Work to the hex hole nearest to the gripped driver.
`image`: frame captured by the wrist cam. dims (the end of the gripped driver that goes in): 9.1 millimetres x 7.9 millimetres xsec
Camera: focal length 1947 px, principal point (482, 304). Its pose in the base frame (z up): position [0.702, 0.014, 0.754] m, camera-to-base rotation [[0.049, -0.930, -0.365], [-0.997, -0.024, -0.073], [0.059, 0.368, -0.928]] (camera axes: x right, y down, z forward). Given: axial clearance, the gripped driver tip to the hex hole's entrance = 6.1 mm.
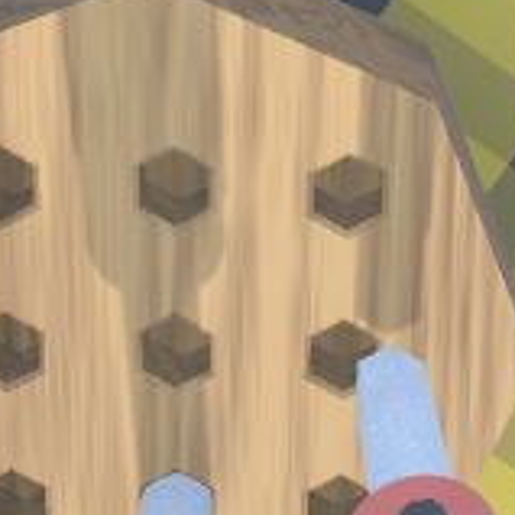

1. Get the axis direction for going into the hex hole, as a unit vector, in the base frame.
[0.00, 0.00, -1.00]
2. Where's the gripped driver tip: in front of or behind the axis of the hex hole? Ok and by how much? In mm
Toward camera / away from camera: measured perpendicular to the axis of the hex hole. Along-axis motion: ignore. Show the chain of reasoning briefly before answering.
Tip at (389, 377), hex hole at (343, 358)
Gap along the axis ≈ 6.1 mm
Pushed straight in, it lands at (388, 357)
Its miss has a component of 0.0 px away from the viewer
Scale that way ≈ 7.37 px/mm
Offset = 0.0 / 7.37 = 0.0 mm
=> 0.0 mm
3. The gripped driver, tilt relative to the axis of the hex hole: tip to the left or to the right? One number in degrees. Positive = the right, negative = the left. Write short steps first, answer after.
Tip at (389, 377)
30 mm back along its center line: (411, 488)
If it were straight, that would be at (393, 489)
The difference has a component of 17.7 px to the right
At about 9.29 px/mm, that's 17.7 / 9.29 = 1.9 mm
Its rear end leans asin(1.9 / 30) = 4° that way, so its tip points to the left
=> -4
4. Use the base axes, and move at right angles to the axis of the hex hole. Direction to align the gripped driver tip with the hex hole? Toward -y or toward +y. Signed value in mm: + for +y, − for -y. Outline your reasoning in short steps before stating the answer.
Move to the right ≈ -5.6 mm, along [0.04, -1.00, 0.00]
Move away from the viewer ≈ 0.0 mm, along [-1.00, -0.04, 0.00]
y: -5.6 × -1.0 + 0.0 × -0.04 = 5.6 mm
=> 5.6
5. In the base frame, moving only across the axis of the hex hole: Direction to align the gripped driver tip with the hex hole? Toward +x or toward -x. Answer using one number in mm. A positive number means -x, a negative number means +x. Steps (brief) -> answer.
Move to the right ≈ -5.6 mm, along [0.04, -1.00, 0.00]
Move away from the viewer ≈ 0.0 mm, along [-1.00, -0.04, 0.00]
x: -5.6 × 0.04 + 0.0 × -1.0 = -0.2 mm
=> 0.2
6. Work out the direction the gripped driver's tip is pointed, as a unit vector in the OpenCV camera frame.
[-0.12, -0.37, 0.92]
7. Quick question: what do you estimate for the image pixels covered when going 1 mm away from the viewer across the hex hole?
7.4
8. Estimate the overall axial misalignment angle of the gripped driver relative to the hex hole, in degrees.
4
